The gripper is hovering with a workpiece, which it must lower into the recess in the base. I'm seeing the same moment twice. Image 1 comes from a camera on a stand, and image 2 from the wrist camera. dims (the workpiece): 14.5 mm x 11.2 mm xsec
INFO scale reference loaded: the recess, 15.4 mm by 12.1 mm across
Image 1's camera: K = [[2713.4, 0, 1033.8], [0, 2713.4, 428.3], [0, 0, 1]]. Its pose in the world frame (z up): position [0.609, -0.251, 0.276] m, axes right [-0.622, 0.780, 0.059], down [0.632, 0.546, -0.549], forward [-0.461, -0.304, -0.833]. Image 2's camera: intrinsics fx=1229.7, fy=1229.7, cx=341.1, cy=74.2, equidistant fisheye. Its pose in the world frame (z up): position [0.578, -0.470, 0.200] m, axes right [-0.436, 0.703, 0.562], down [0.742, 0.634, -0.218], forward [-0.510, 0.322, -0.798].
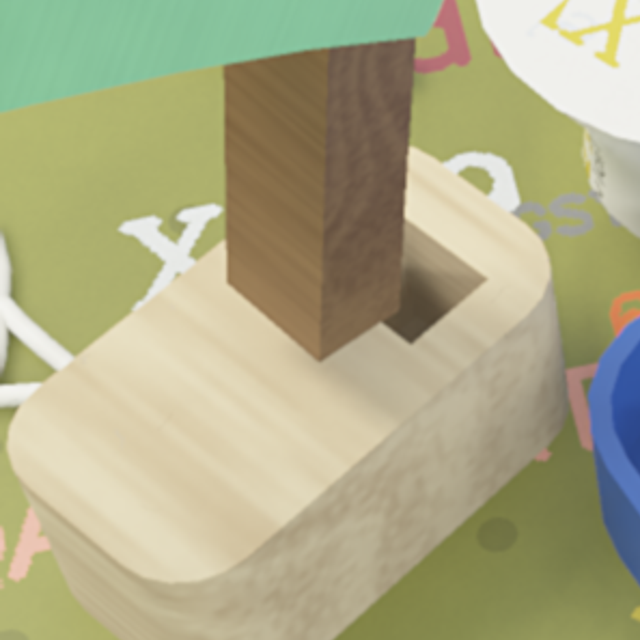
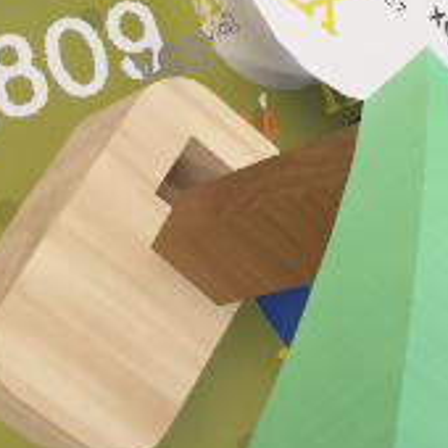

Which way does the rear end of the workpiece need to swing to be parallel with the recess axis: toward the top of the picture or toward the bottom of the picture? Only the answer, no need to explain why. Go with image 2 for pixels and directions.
Down
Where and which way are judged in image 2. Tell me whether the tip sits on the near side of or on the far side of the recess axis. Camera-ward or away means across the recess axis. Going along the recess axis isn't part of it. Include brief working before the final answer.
Image 2: tip at (199, 248), recess at (209, 193)
Image 1: tip at (313, 297), recess at (401, 275)
Let g be the gap along the axis, d the offset away from image 2's camera, and s the offset downward in image 2
s ≈ 8.0 mm
In image 2 it looks -3.7 mm out along the axis: 0.49 g + 0.87 d - 0.04 s = -3.7
In image 1 it looks -0.4 mm out along the axis: 0.61 g - 0.09 d - 0.79 s = -0.4
Solving: g = 8.4 mm, d = -8.6 mm
So: Near side
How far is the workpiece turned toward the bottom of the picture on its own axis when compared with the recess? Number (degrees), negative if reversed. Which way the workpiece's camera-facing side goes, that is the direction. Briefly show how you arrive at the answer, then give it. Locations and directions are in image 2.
Across its tip, its midline runs from (166, 218) to (232, 277)
Matched to the recess, that would run from (165, 219) to (233, 276)
So it's rolled about 1° toward the top of the picture
So: -1
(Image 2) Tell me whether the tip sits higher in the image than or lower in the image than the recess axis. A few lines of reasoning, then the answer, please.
Tip at (199, 248), recess at (209, 193)
Gap along the axis ≈ 8.5 mm
Pushed straight in, it lands at (174, 253)
Its miss has a component of 50.6 px toward the bottom of the picture
Scale that way ≈ 6.29 px/mm
Offset = 50.6 / 6.29 = 8.0 mm
So: Lower
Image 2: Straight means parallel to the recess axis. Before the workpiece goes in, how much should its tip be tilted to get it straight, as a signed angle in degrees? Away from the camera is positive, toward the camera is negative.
+10°
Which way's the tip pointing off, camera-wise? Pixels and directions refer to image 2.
Toward the camera.
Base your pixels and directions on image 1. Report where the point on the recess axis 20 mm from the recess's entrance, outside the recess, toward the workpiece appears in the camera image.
(376, 163)
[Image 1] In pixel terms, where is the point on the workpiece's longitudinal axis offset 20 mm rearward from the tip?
(316, 171)
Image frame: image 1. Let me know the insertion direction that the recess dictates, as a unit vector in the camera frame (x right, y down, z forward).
[-0.06, 0.55, 0.83]
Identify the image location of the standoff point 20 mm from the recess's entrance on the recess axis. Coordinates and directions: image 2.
(273, 174)
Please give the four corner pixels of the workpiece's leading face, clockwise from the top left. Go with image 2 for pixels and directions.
(181, 190), (246, 249), (218, 306), (149, 247)
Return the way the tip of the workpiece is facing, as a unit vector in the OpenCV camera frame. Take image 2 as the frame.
[-0.68, 0.29, 0.68]
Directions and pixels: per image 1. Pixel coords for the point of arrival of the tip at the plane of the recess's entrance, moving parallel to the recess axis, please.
(325, 342)
